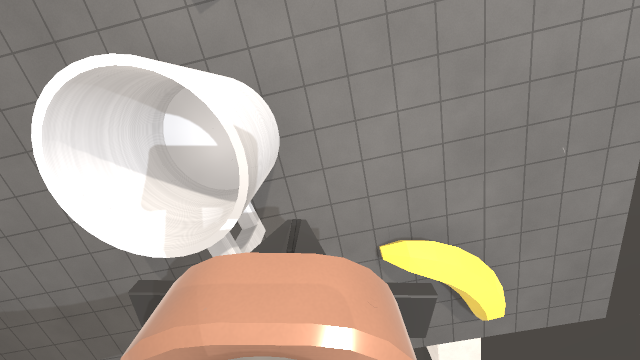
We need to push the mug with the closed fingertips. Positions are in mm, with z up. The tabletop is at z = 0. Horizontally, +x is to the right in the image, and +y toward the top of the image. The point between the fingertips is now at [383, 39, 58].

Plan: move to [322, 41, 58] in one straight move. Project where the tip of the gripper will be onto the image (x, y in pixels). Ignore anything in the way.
[179, 226]

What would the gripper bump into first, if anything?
The mug
